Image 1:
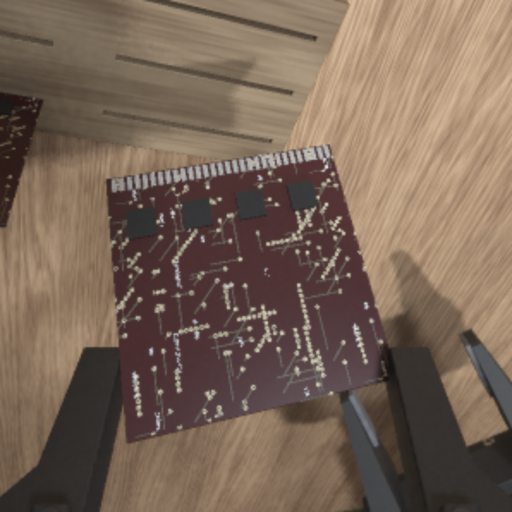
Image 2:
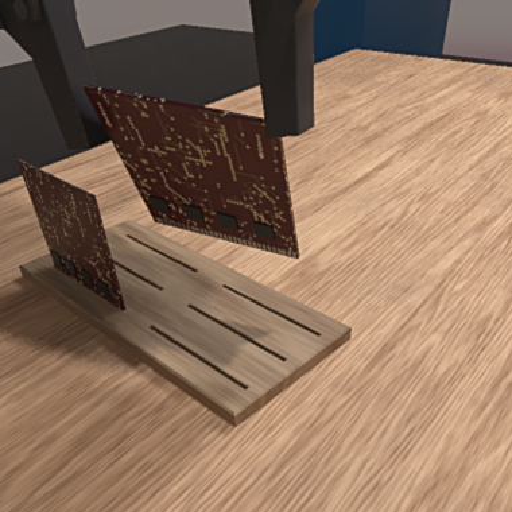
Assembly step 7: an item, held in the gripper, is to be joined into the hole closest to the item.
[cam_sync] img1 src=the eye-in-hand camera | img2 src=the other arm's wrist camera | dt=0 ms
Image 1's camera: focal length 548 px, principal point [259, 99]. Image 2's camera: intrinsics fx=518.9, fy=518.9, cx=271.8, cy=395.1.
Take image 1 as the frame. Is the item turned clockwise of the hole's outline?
No.
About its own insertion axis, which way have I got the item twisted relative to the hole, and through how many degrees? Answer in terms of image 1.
Counterclockwise, through 18.7 degrees.
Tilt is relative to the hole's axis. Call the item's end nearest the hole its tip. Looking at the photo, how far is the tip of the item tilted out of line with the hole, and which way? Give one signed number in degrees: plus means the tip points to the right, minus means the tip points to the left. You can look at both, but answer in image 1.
-2.0°
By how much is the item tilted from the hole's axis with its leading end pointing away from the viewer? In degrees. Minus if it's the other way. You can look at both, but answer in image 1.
-26.3
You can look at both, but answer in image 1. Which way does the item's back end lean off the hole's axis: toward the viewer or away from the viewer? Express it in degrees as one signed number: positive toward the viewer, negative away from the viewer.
-26.3
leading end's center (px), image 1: [221, 161]
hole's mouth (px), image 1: [208, 76]
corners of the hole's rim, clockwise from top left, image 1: [118, 55], [291, 91], [289, 95], [117, 60]
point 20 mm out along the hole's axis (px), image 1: [213, 111]
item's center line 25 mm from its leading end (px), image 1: [238, 253]
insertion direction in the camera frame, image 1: [-0.15, -0.57, 0.81]
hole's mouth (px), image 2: [233, 330]
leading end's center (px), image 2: [224, 238]
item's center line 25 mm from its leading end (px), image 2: [208, 192]
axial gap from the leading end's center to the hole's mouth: 44 mm
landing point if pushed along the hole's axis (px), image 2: [233, 330]
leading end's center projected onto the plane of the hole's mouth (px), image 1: [208, 76]
